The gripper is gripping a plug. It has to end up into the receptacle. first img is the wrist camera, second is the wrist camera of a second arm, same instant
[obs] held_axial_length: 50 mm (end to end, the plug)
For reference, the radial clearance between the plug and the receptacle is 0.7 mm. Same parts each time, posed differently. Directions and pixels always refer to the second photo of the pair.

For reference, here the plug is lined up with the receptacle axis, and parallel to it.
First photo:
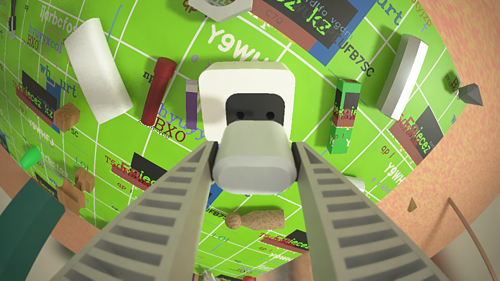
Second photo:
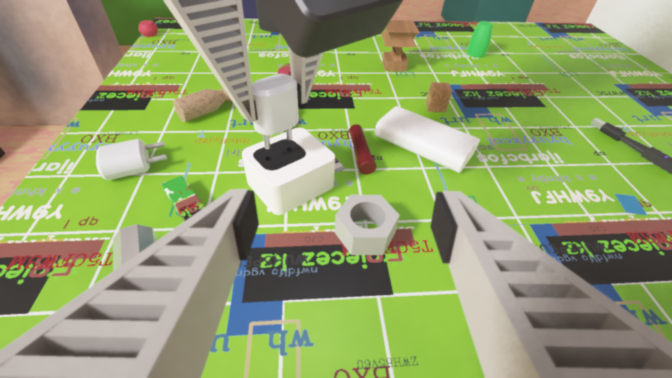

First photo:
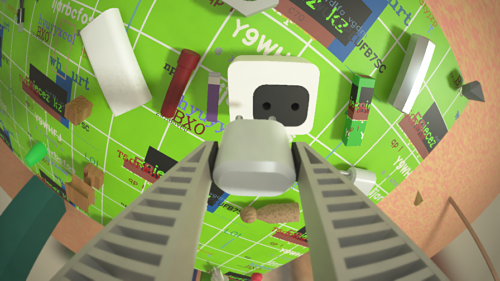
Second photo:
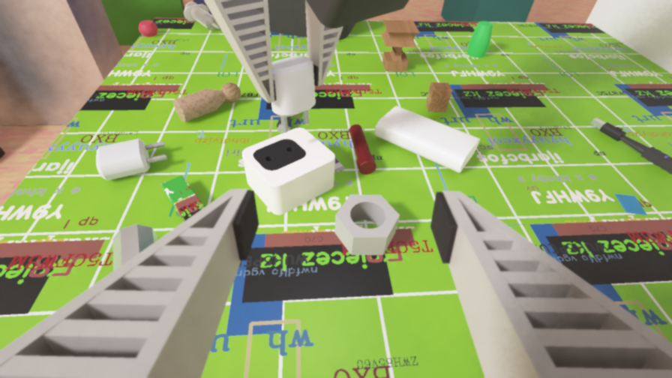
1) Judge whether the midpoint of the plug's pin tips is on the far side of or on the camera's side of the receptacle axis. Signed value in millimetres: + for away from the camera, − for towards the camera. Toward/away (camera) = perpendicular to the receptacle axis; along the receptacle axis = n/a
9.1
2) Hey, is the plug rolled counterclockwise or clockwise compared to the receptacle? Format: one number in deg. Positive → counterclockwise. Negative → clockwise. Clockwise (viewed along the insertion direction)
-1
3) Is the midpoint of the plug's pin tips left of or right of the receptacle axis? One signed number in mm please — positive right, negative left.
14.0
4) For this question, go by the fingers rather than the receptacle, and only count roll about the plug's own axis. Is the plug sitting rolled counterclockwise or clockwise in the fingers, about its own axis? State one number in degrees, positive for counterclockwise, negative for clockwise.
-1
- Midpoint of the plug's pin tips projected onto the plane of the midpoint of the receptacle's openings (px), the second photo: (297, 145)

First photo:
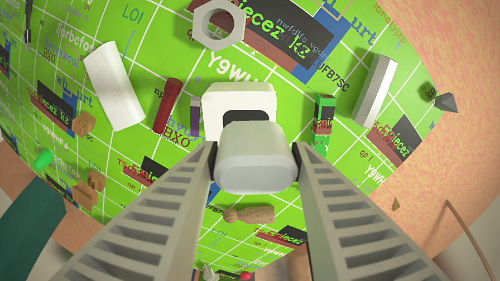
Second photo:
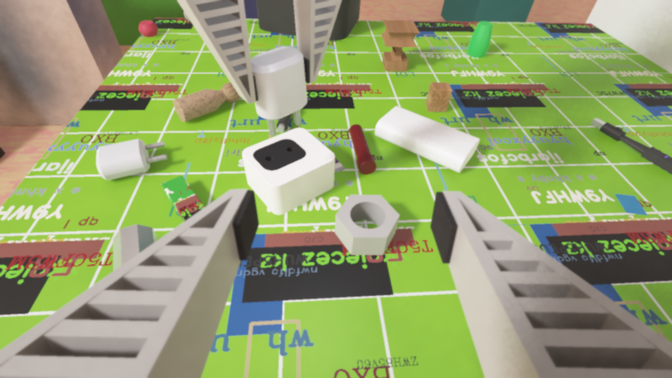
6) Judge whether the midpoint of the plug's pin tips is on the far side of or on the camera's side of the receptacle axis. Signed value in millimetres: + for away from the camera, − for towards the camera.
-20.7
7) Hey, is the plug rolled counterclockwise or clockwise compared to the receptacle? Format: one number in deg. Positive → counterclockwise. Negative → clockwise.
0
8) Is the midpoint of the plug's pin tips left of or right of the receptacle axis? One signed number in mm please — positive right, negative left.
5.8
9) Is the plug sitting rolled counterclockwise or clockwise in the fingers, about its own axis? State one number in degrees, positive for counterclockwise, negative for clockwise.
0
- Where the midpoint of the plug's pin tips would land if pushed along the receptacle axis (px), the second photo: (289, 171)

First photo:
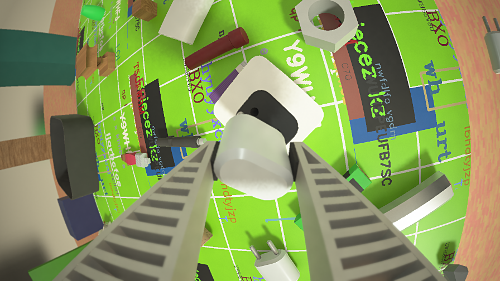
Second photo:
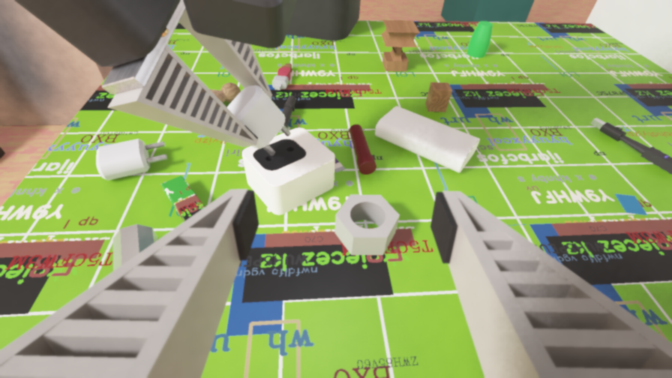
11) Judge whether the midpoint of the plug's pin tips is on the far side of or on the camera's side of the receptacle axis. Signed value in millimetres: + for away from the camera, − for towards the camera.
4.1
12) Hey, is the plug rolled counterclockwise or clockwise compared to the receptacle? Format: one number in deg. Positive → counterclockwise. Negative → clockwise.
7
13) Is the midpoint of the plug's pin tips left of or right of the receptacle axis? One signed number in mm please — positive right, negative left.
1.6
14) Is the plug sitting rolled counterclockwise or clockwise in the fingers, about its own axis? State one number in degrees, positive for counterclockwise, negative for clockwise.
-31
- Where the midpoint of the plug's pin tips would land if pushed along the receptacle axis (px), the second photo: (281, 150)

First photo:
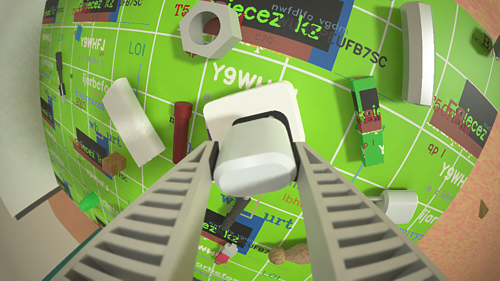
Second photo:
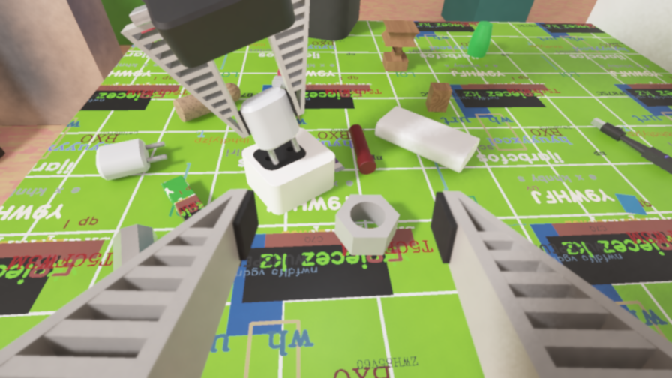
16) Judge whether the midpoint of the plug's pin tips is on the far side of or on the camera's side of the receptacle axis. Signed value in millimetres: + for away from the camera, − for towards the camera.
-9.4
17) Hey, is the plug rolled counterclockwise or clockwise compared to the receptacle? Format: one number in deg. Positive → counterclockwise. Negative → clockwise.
-3
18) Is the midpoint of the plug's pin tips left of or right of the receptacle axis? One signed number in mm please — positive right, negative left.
5.3
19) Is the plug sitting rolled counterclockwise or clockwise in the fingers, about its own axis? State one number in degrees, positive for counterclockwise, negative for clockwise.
15
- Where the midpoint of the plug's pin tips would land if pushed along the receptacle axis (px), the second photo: (287, 161)

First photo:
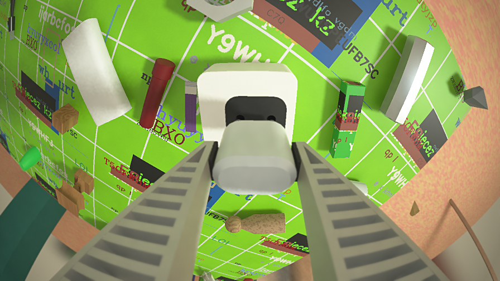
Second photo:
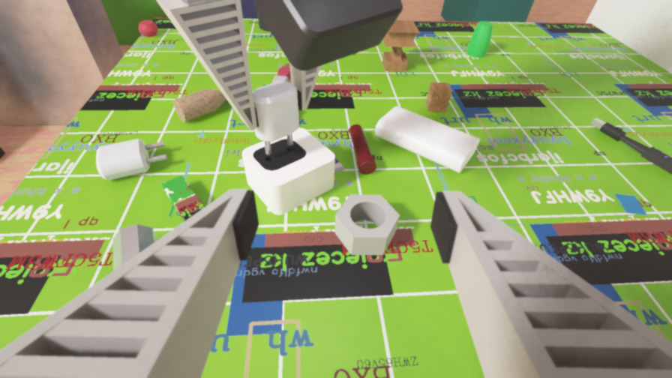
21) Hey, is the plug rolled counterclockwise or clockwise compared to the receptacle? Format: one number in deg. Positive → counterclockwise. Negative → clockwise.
0
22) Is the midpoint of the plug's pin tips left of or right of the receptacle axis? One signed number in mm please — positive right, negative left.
0.3
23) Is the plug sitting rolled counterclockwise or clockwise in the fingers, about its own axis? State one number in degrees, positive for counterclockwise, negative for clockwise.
0
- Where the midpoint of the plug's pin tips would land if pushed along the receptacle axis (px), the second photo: (280, 153)
